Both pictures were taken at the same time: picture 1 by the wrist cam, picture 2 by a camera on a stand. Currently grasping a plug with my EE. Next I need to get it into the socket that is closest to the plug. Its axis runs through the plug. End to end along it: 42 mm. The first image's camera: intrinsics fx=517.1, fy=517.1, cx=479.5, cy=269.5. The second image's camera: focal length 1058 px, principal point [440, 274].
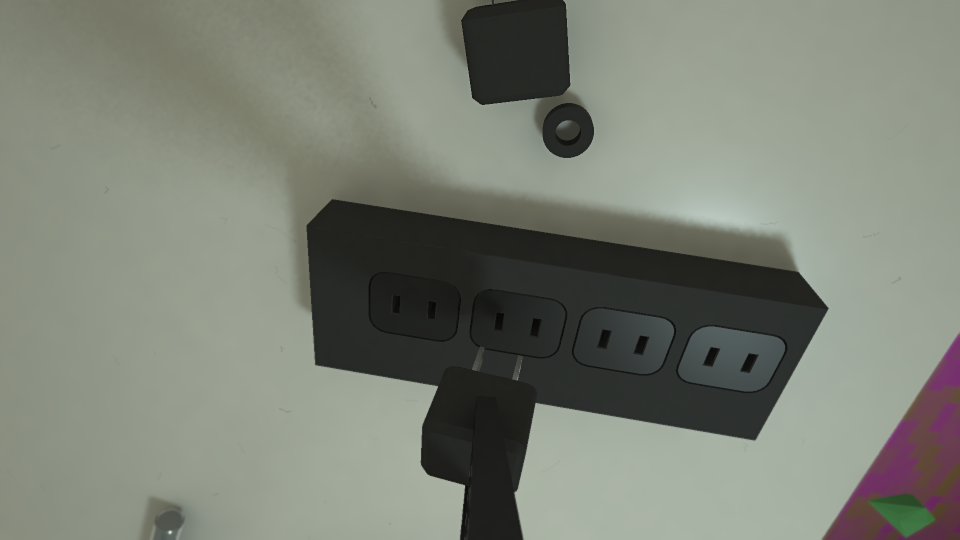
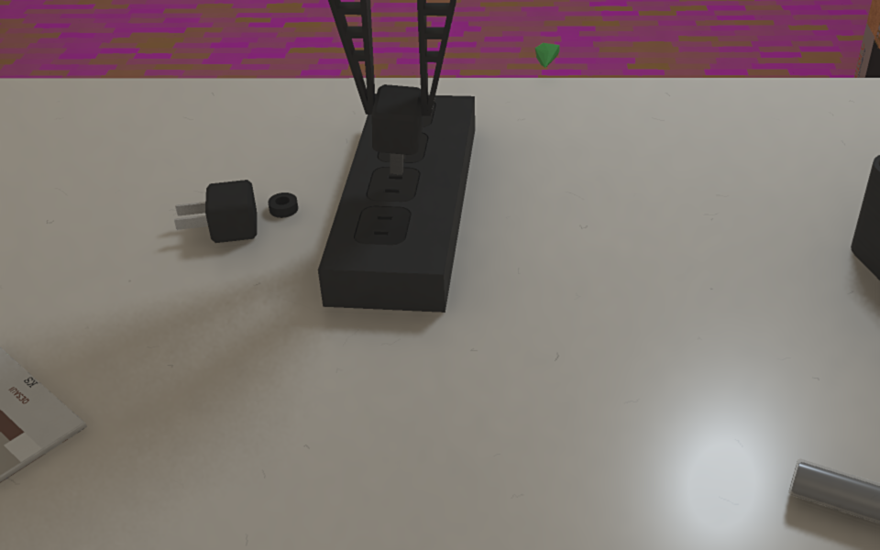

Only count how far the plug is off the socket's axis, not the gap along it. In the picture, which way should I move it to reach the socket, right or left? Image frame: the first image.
right
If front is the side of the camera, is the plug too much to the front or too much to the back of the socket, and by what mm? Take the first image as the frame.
Too much to the back, 3.6 mm.
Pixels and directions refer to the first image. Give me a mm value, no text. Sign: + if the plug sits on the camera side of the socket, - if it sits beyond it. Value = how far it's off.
-3.6
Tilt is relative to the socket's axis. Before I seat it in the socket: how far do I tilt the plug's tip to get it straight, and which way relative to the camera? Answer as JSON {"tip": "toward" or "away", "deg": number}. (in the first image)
{"tip": "away", "deg": 4}
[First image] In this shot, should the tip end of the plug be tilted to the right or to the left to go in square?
It should be tilted to the left.
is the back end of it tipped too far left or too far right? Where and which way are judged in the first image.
left
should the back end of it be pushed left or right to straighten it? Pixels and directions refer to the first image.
right
